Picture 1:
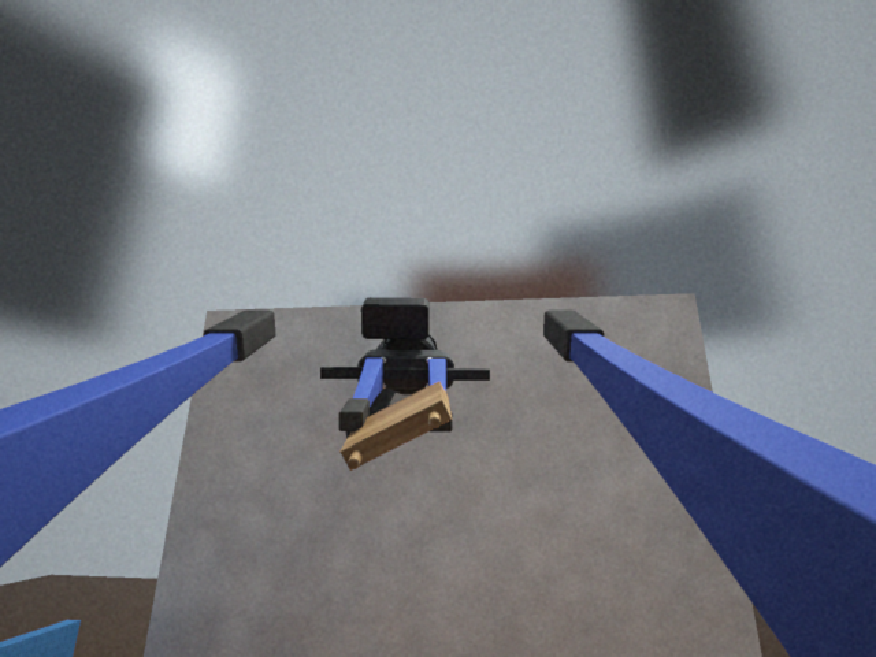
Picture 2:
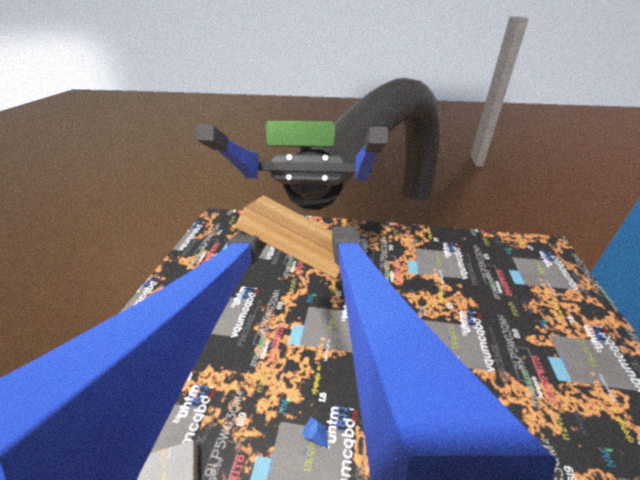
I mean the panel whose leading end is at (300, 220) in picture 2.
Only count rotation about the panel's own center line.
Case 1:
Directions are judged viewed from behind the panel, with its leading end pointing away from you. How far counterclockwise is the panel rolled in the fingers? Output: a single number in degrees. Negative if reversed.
-28
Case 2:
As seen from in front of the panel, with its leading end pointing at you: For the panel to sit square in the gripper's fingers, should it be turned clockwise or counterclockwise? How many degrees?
Clockwise, 28°
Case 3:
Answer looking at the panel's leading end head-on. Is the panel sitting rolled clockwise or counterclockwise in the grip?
Counterclockwise
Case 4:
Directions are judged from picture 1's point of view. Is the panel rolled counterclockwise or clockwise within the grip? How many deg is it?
Counterclockwise, 28°
